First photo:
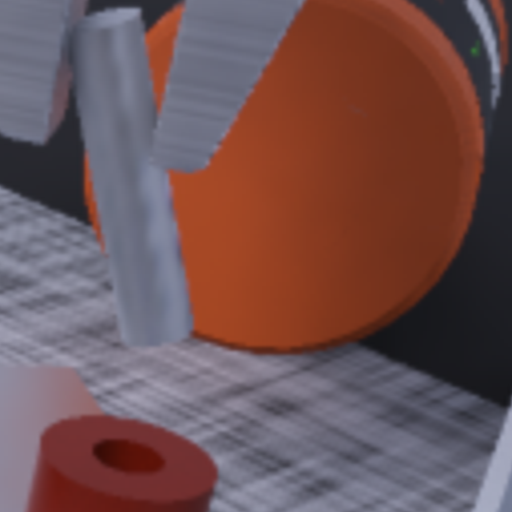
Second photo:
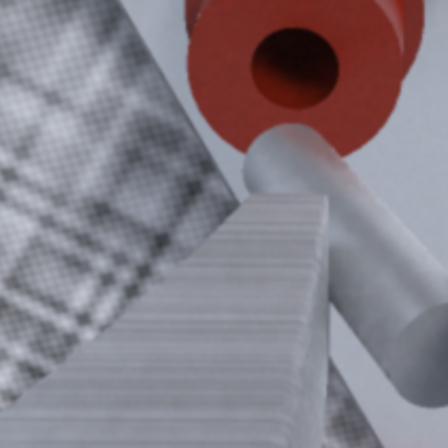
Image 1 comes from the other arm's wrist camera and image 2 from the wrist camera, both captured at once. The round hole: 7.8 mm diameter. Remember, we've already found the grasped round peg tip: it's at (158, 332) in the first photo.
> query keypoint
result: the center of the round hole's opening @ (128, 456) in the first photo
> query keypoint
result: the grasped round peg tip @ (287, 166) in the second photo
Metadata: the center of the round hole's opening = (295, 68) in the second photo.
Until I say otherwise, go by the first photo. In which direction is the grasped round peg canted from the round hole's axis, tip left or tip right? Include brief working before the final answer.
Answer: Tip at (158, 332)
30 mm back along its center line: (107, 51)
If it were straight, that would be at (226, 48)
The difference has a component of 115.7 px left
At about 10.46 px/mm, that's 115.7 / 10.46 = 11.1 mm
Its tail end leans asin(11.1 / 30) = 22° that way, so its tip points right
=> right
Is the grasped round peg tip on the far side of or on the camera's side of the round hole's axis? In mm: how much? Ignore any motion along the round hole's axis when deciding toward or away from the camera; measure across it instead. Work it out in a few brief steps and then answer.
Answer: The first photo: tip at (158, 332), round hole at (128, 456)
The second photo: tip at (287, 166), round hole at (295, 68)
Let g be the gap along the axis, d the offset away from the first photo's camera, and s the offset to the right in the first photo
s ≈ 0.0 mm
In the first photo it looks 13.3 mm out along the axis: 0.9 g + 0.44 d = 13.3
In the second photo it looks 7.9 mm out along the axis: 0.37 g + 0.91 d + 0.21 s = 7.9
Solving: g = 13.1 mm, d = 3.3 mm
=> far side, 3.3 mm
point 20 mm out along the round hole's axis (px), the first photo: (170, 283)
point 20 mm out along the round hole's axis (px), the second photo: (277, 163)
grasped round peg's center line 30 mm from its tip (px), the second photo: (425, 333)
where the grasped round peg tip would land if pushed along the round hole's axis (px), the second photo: (297, 105)
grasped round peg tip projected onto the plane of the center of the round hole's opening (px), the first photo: (131, 442)
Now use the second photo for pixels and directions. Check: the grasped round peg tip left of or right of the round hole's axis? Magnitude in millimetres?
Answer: right, 0.8 mm
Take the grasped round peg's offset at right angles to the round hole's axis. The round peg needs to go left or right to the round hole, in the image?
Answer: Left
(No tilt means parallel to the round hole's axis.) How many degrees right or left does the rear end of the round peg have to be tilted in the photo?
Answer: 21° left.
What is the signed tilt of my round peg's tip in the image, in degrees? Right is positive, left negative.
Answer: -21°
